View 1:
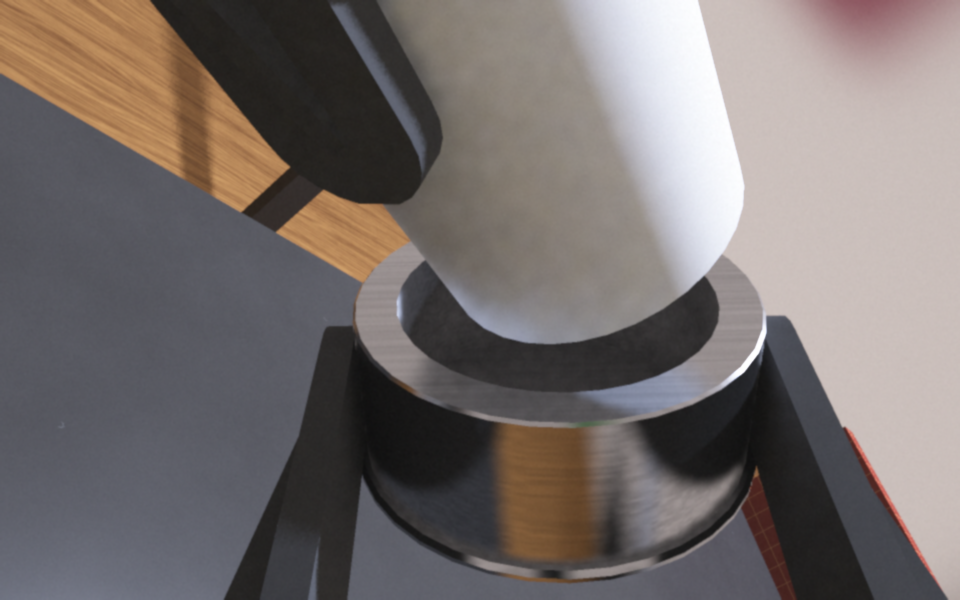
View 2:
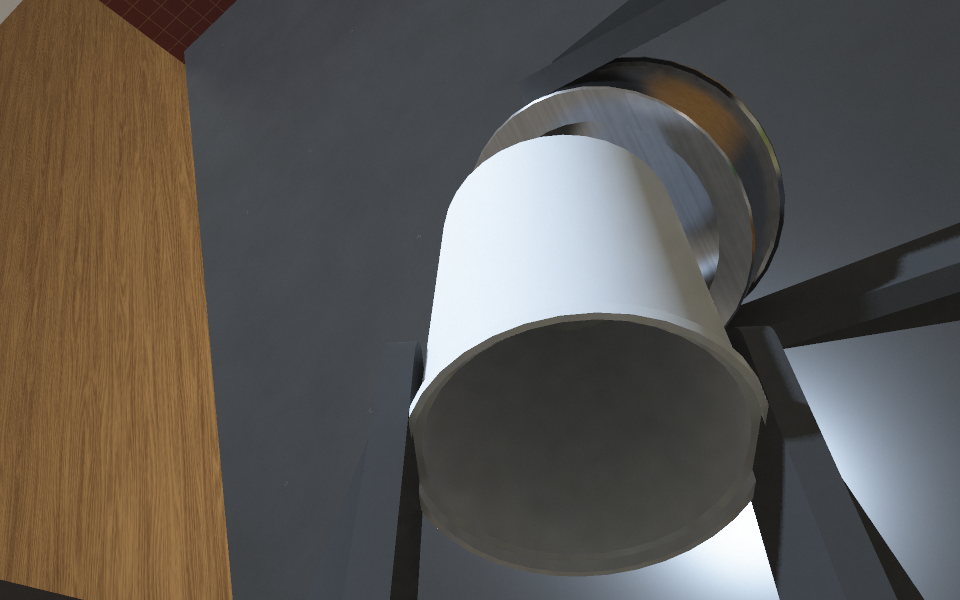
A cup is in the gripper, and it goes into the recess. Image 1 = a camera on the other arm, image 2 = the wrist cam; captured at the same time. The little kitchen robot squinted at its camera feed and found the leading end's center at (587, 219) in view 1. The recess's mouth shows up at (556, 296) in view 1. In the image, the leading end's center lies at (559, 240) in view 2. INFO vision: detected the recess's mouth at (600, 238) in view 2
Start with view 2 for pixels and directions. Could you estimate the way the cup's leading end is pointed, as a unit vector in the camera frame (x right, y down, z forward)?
[0.00, -0.59, 0.81]

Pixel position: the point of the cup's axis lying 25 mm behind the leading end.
(570, 327)

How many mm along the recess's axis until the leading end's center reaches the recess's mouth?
10 mm

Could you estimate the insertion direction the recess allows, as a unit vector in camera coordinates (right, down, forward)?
[0.42, -0.37, 0.83]

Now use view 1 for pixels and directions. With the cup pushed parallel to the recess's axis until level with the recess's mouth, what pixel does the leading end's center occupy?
(585, 287)

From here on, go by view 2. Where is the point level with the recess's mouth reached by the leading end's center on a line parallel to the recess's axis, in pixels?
(579, 222)

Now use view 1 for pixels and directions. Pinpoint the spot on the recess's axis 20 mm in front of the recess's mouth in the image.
(558, 161)

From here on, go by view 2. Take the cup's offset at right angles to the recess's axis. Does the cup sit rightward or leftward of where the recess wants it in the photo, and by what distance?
Leftward, 4 mm

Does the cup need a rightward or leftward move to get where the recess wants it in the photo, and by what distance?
Rightward, 4 mm

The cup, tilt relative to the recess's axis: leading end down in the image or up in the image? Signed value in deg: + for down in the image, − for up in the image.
-12.0

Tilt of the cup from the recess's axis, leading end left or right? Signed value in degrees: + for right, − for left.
-24.4

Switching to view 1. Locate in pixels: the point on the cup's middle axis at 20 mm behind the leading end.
(531, 106)

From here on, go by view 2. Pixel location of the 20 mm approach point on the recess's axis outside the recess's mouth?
(562, 276)

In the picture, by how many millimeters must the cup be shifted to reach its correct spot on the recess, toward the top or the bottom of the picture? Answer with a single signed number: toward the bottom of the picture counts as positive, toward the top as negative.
+3 mm
